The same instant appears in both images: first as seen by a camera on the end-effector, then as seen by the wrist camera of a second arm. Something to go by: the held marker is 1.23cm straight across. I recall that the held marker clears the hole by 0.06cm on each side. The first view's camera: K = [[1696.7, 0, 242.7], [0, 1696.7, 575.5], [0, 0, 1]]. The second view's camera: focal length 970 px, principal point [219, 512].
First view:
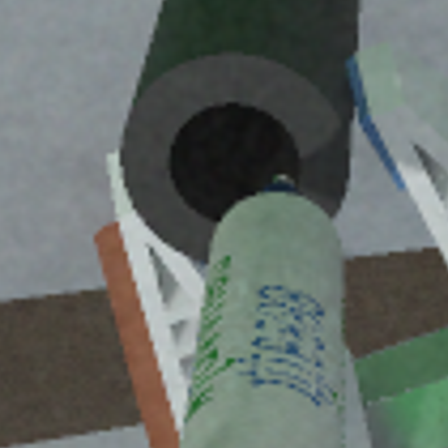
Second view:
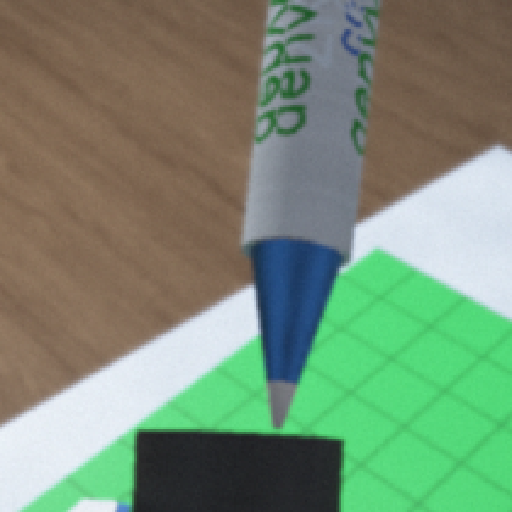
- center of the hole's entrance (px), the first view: [234, 165]
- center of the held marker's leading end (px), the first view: [282, 180]
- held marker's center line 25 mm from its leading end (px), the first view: [274, 280]
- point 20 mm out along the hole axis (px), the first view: [217, 260]
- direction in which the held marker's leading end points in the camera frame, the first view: [0.05, -0.55, 0.83]
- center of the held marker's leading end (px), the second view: [277, 428]
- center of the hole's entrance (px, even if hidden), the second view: [239, 435]
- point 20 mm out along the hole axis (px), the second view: [247, 257]
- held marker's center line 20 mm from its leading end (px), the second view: [297, 250]
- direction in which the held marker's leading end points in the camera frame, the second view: [-0.11, 0.99, -0.03]
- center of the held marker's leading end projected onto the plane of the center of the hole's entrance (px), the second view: [276, 436]
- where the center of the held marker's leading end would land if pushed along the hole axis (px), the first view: [282, 176]
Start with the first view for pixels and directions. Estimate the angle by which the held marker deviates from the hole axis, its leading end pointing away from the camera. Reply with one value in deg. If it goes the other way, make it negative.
5.8
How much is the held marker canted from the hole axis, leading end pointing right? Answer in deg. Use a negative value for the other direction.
-0.8
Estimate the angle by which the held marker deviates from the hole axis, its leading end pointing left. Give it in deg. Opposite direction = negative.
0.8
